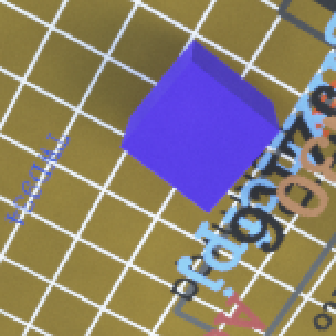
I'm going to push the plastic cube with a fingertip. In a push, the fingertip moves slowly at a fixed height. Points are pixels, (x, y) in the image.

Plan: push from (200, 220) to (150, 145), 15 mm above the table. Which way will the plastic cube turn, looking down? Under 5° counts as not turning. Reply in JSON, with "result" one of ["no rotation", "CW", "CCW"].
{"result": "CW"}
